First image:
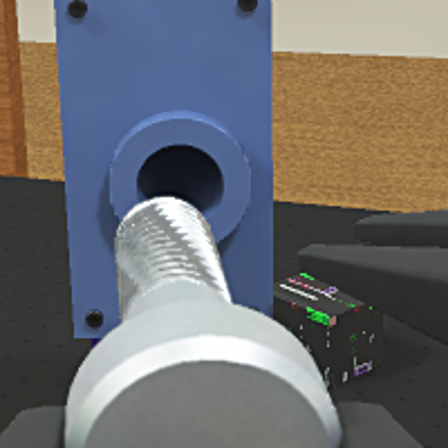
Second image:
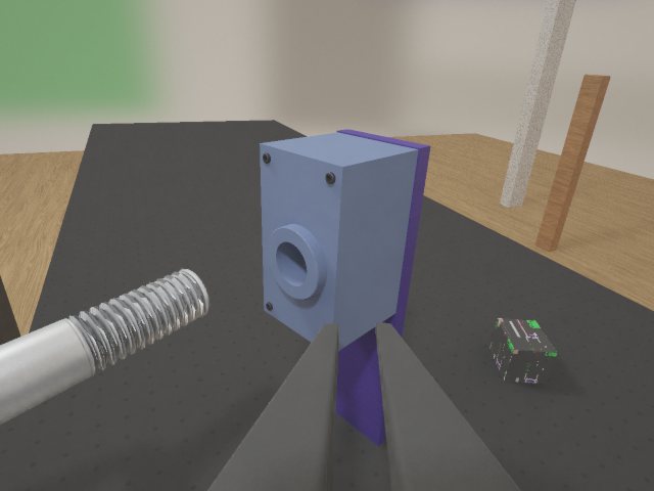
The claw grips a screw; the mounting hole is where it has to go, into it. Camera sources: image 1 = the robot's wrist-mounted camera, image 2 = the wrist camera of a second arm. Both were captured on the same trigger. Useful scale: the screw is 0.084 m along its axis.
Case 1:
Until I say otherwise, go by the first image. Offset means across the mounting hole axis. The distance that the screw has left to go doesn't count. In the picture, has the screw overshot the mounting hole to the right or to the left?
It has overshot to the left.

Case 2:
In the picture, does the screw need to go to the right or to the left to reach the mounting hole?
It needs to go to the right.

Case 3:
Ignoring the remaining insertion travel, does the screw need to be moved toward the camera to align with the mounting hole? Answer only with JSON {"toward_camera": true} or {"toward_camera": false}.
{"toward_camera": false}

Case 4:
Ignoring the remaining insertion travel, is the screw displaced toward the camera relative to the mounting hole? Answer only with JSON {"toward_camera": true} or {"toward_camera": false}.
{"toward_camera": true}

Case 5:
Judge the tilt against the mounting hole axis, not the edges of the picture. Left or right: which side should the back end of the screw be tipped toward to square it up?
Left

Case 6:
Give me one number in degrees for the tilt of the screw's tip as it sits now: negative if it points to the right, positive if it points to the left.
+5°

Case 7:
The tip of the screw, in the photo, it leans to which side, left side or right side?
left
